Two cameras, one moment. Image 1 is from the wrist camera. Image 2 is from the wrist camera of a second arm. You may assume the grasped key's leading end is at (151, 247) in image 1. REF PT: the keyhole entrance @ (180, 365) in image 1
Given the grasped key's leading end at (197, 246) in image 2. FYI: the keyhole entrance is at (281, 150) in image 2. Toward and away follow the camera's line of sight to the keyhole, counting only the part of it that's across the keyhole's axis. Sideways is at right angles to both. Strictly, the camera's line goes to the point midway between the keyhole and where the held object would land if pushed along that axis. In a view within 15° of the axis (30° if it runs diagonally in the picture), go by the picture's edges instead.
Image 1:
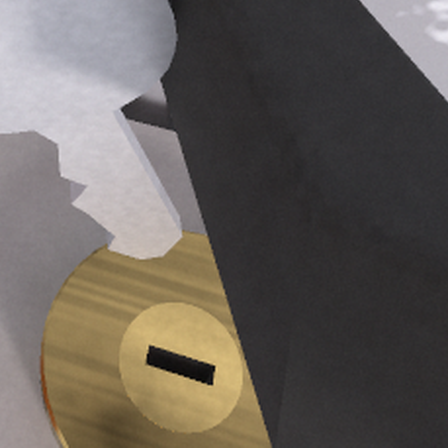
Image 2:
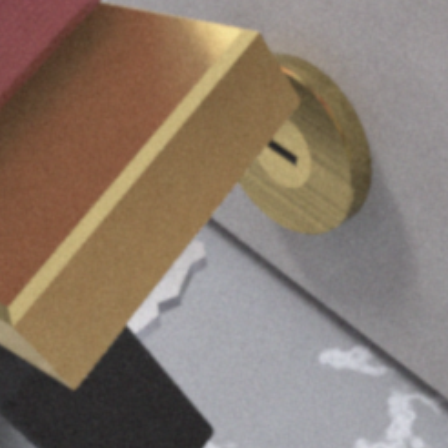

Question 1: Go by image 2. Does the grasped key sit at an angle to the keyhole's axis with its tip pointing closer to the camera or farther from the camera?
farther
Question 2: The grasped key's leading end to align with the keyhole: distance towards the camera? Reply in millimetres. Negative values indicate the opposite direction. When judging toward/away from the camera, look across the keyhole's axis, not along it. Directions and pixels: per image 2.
-1.4
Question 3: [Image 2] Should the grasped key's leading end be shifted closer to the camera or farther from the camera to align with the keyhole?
farther
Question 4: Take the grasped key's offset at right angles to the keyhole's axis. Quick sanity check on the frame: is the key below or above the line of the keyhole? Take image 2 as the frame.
Below
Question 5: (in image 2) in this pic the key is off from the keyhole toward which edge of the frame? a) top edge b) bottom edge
b
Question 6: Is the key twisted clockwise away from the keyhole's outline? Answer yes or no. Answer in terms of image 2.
No
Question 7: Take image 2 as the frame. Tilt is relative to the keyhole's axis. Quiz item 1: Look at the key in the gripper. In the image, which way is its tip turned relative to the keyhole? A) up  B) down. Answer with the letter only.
A
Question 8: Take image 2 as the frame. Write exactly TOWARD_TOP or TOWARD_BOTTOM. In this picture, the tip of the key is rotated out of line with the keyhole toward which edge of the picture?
TOWARD_TOP
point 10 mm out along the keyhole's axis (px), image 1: (192, 340)
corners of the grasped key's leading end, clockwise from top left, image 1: (138, 239), (161, 235), (163, 255), (140, 259)
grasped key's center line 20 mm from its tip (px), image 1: (79, 135)
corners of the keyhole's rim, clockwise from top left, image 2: (266, 134), (298, 156), (296, 166), (264, 144)
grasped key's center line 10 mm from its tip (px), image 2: (164, 288)
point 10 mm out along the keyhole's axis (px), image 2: (236, 175)
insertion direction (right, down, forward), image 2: [0.72, -0.33, 0.61]
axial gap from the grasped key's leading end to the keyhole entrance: 23.3 mm
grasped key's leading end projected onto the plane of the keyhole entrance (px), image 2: (305, 183)
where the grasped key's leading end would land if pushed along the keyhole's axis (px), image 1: (131, 321)
